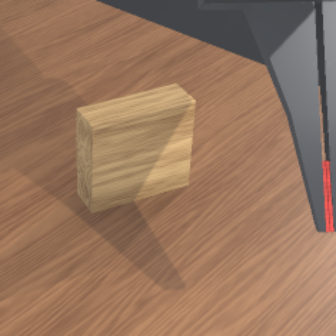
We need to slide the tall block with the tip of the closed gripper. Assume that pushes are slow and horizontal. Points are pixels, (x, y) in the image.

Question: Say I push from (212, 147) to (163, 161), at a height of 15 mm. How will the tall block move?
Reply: It slides along with almost no turn.
